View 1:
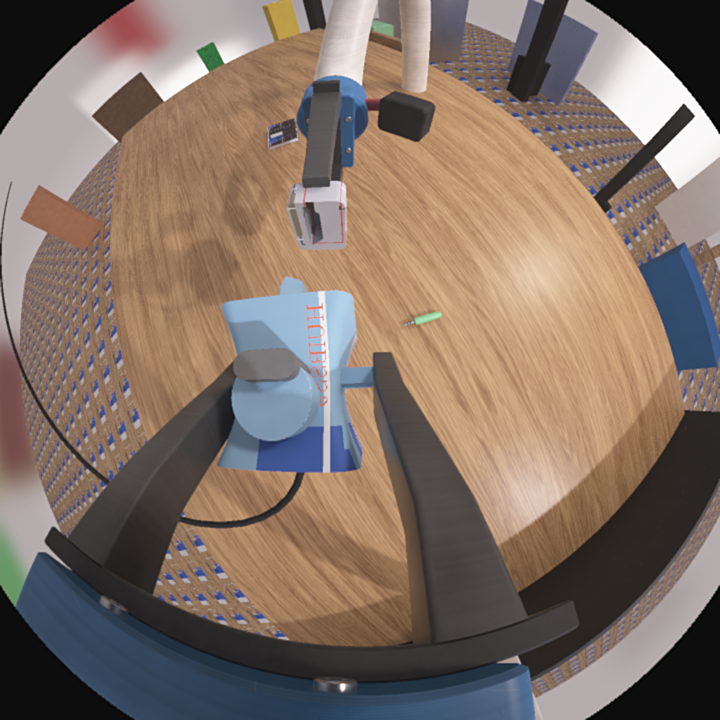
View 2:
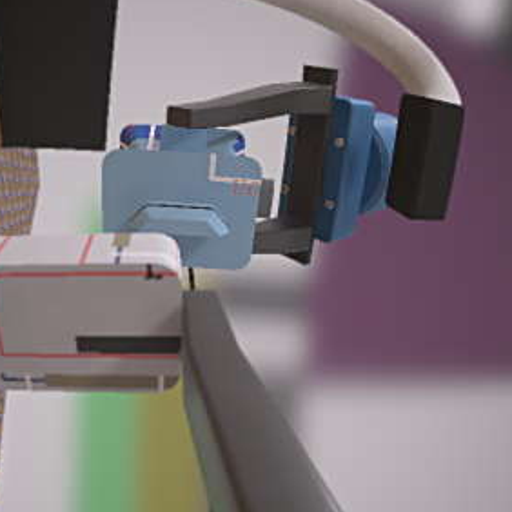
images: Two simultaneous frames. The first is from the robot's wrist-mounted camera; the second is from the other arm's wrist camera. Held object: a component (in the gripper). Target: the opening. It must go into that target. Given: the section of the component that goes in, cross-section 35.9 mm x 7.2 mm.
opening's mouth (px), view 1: x=313, y=227
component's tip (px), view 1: x=300, y=291
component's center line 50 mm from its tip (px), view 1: x=299, y=411
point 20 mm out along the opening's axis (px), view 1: x=311, y=254
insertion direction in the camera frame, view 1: [0.00, -0.99, 0.17]
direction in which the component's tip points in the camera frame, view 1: [-0.05, -0.98, 0.21]
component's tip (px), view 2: x=178, y=227
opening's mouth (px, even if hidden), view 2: x=86, y=307
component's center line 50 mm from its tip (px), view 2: x=180, y=184
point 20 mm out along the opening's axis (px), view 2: x=96, y=272
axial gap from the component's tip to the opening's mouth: 54.4 mm
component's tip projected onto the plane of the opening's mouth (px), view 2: x=185, y=304
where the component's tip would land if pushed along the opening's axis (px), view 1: x=310, y=200

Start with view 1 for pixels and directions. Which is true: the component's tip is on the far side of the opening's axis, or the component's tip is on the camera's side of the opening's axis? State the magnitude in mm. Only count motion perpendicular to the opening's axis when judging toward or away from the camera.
camera's side, 23.8 mm

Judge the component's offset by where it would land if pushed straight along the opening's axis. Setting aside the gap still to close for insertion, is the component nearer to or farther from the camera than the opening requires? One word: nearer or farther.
nearer

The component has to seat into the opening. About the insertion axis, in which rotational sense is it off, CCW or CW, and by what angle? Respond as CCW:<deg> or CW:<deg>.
CCW:2.5

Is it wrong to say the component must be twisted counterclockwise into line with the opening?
Yes

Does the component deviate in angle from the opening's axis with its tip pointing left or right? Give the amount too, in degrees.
left, 2.0 deg

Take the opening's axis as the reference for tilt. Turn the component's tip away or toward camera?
toward

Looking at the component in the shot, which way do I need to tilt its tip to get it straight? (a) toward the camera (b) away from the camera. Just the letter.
a

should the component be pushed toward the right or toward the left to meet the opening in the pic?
toward the right

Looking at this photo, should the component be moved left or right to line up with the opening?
It should be moved right.
